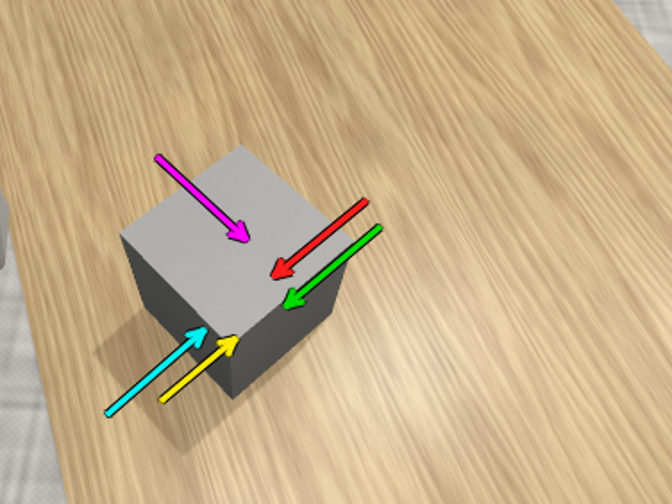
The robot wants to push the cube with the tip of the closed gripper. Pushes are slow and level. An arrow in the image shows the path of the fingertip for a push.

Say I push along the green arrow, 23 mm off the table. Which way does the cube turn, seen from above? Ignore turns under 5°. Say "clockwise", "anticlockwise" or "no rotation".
clockwise
